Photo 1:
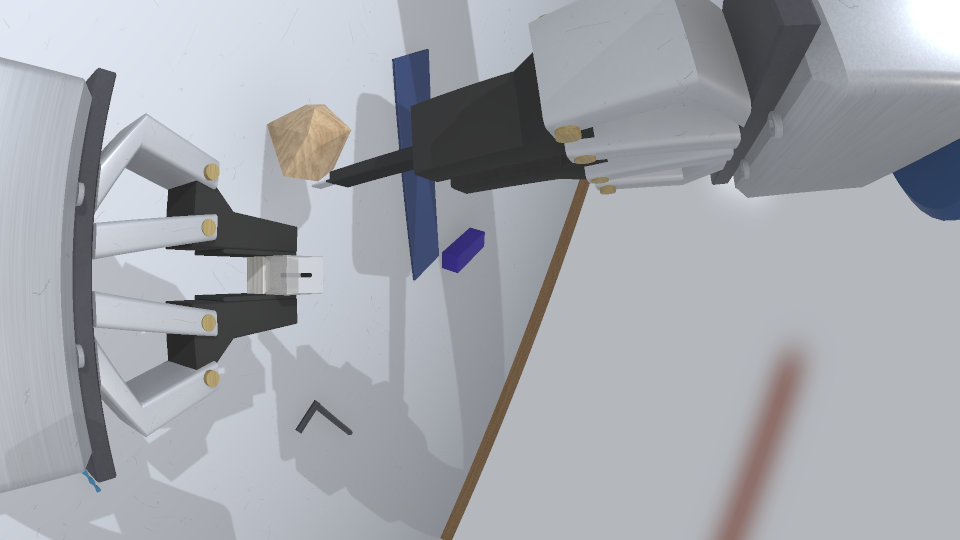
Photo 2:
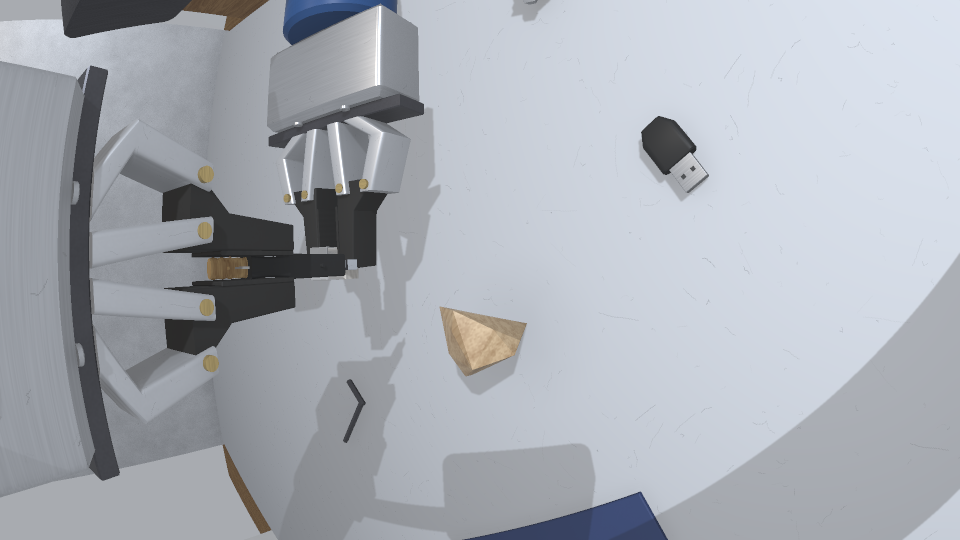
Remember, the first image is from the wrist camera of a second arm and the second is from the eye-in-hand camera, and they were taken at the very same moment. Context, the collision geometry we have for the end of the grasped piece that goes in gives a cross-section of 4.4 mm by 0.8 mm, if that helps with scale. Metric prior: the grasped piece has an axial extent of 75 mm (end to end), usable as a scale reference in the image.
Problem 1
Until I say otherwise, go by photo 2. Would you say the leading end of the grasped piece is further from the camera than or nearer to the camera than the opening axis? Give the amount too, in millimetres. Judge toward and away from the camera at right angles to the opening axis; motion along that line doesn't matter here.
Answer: Nearer, 27.8 mm
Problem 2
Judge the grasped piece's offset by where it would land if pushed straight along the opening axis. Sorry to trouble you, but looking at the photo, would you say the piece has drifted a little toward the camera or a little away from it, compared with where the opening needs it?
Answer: toward
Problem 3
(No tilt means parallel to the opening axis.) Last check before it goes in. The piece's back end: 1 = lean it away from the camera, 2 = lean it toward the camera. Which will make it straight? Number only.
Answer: 1
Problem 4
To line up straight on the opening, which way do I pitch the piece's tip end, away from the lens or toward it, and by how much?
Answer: Toward the lens, 5°
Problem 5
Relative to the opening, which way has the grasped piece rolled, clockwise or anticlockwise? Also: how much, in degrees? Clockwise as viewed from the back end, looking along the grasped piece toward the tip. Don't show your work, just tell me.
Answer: 0 degrees
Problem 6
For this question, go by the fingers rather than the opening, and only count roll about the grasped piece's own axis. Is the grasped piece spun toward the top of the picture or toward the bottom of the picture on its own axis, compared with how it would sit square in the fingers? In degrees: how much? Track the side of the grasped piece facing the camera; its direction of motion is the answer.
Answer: 0 degrees
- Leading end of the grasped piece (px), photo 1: (316, 186)
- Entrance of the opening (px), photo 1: (306, 275)
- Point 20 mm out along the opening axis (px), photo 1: (352, 275)
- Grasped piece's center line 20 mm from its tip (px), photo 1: (364, 172)
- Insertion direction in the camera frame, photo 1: [-0.91, 0.00, 0.42]
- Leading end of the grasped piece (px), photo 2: (356, 264)
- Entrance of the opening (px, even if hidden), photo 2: (318, 263)
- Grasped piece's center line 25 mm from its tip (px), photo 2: (317, 265)
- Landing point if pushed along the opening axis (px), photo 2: (360, 264)
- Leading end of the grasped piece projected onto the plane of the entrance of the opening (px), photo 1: (310, 188)
